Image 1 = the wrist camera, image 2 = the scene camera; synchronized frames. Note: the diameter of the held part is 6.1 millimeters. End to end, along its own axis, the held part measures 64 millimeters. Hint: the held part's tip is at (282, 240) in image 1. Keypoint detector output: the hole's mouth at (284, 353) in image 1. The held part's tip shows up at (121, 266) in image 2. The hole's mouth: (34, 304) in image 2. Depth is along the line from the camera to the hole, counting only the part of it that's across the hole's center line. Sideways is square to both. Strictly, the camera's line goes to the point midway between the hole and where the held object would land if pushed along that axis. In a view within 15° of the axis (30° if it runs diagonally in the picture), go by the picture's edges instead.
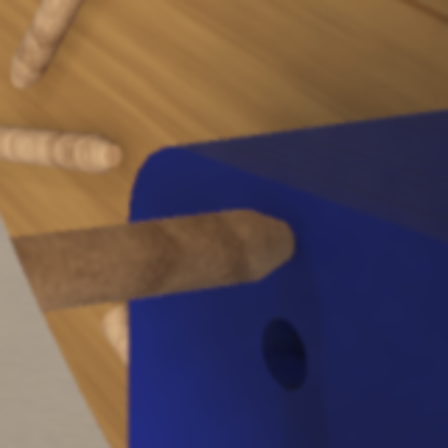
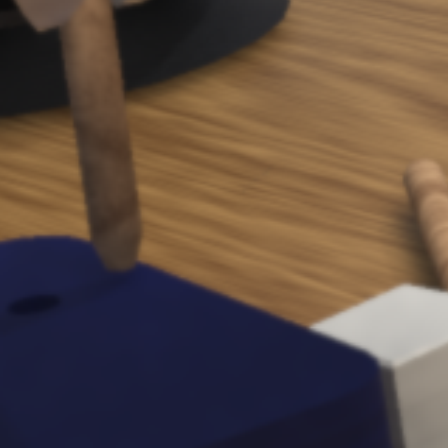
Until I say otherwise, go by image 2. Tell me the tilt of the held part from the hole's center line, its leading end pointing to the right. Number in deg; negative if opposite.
-2

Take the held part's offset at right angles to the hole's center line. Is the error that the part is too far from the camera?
Yes
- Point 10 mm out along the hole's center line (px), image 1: (191, 374)
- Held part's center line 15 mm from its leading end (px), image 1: (138, 259)
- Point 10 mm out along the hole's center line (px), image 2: (17, 220)
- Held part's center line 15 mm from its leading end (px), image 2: (102, 138)
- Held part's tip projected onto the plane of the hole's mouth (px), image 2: (123, 278)
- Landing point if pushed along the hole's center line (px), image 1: (295, 238)

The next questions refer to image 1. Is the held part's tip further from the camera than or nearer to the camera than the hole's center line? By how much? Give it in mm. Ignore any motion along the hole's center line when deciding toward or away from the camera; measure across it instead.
6 mm nearer

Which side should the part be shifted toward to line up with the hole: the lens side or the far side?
the far side

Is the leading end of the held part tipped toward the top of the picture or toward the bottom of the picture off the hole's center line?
Down

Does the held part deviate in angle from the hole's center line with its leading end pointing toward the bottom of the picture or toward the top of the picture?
Down
